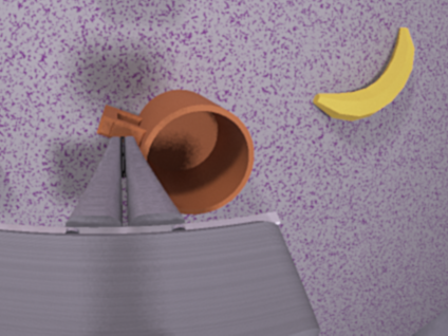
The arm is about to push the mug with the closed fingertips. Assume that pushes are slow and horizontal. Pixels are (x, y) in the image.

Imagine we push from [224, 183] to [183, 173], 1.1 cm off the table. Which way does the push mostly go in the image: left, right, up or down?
left

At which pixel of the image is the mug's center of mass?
[177, 140]

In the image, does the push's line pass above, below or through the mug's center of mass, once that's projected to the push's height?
Below it

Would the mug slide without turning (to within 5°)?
No
